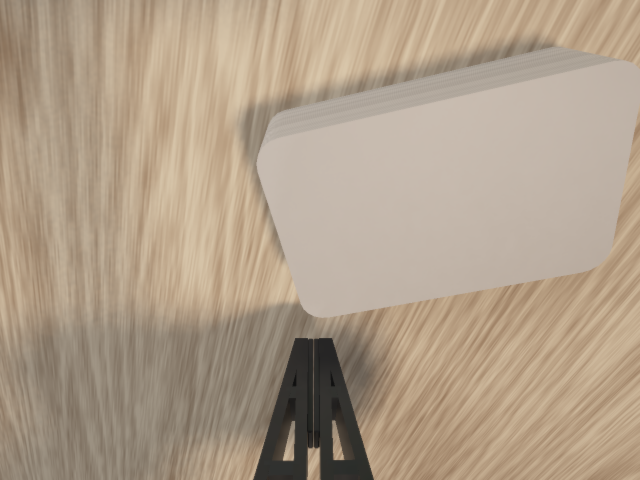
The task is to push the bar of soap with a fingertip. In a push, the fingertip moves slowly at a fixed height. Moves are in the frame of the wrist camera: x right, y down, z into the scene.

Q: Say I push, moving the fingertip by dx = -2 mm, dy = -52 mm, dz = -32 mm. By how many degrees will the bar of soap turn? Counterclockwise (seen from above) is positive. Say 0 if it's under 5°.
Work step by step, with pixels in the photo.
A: The push goes from [313, 349] to [303, 174].
In the photo, it goes mostly up.
The center of mass is at [433, 191]. Projected to the push's height, it's at [436, 196].
The push's line passes left of the center of mass.
Pushing up, left of the center of mass, turns it clockwise.
Answer: -40

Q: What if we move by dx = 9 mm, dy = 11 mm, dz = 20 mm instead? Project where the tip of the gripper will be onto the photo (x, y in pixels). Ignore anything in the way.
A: [339, 364]
